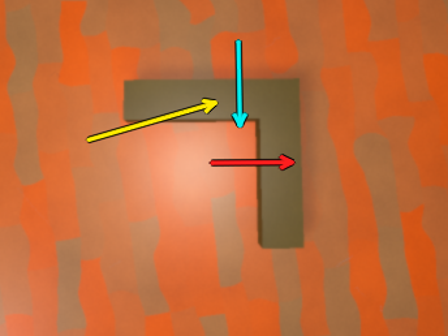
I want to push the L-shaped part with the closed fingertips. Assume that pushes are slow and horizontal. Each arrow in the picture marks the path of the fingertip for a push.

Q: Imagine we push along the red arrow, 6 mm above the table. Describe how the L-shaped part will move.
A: It slides, and turns counterclockwise by about 15° (seen from above).

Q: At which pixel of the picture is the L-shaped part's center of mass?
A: (238, 134)
